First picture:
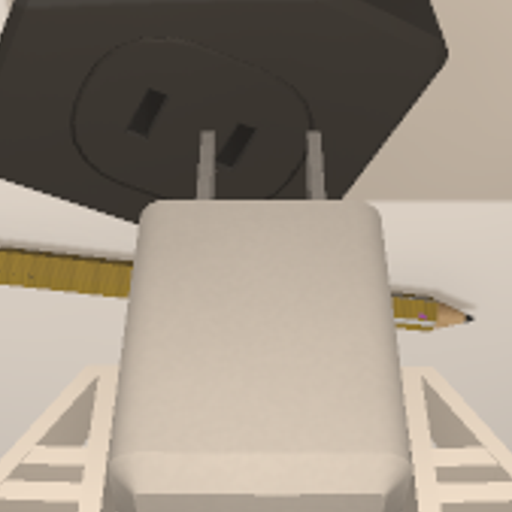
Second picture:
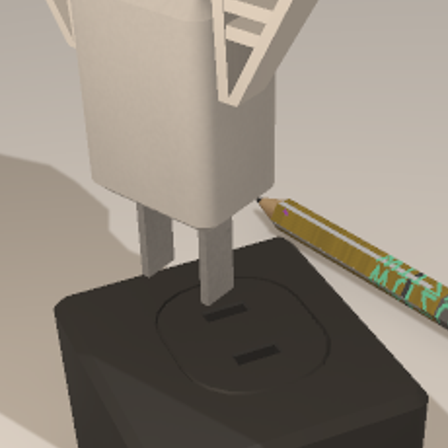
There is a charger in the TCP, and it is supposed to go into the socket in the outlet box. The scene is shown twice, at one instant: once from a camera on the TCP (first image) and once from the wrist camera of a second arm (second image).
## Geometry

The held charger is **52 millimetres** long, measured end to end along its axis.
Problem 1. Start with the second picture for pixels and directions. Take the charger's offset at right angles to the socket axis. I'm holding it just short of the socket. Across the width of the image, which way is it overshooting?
To the left.
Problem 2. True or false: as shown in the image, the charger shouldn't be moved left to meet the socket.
True
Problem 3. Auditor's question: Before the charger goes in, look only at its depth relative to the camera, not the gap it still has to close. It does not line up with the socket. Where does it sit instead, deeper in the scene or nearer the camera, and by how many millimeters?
Deeper in the scene, 4 mm
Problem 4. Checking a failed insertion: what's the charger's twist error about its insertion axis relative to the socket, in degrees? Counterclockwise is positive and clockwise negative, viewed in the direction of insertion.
27°
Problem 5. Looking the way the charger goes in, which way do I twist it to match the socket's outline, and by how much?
Clockwise, 27°
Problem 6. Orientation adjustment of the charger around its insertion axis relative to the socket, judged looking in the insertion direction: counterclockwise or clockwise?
clockwise
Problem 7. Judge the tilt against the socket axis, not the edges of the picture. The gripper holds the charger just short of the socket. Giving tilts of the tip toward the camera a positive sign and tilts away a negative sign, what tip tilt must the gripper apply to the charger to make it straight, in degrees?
+2°
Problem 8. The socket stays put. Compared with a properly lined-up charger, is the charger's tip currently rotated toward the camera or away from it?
The tip is rotated 2° away from the camera.
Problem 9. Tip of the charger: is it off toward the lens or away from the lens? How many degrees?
Away from the lens, 2°
